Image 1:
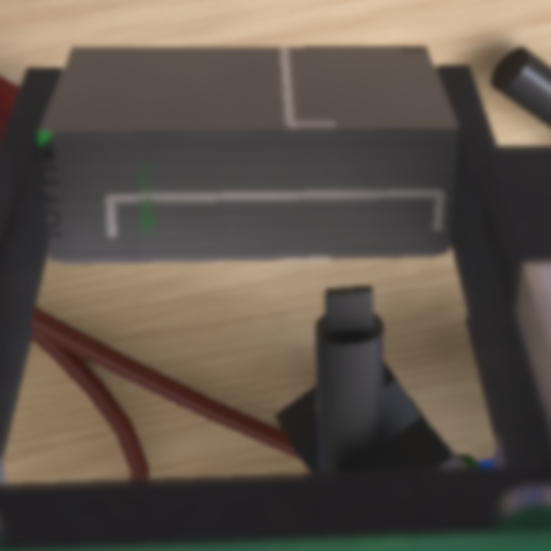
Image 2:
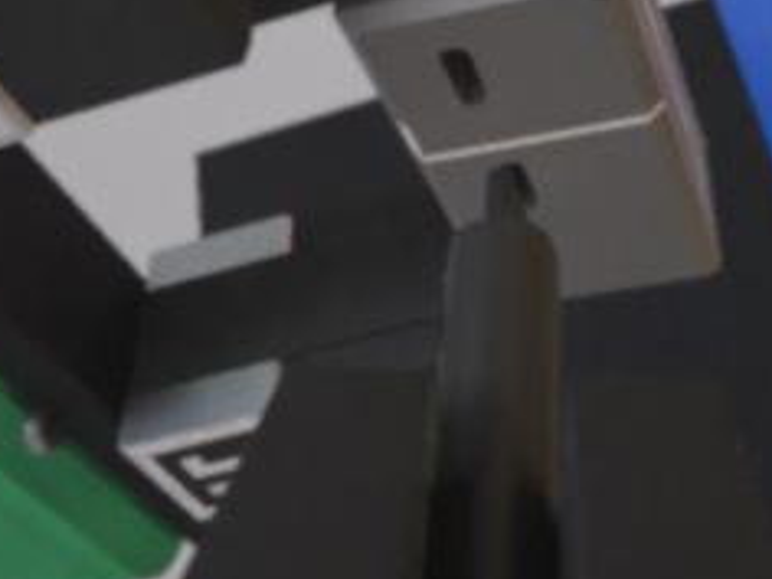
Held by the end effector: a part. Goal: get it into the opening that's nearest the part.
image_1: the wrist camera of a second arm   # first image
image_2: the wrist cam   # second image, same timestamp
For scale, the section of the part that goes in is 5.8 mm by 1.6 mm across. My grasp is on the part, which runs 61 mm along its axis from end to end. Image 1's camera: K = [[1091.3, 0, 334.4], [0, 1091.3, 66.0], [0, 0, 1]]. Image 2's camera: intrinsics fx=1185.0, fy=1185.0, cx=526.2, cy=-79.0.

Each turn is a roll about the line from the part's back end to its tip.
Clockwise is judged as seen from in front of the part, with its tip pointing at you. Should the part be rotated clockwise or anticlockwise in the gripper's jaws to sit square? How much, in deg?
Anticlockwise, 16°
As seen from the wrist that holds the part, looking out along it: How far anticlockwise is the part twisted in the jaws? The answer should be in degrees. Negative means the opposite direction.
+16
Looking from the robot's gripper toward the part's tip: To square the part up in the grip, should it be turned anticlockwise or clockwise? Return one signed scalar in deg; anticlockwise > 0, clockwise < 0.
-16
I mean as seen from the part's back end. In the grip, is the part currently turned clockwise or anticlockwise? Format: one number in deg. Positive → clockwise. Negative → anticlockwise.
-16
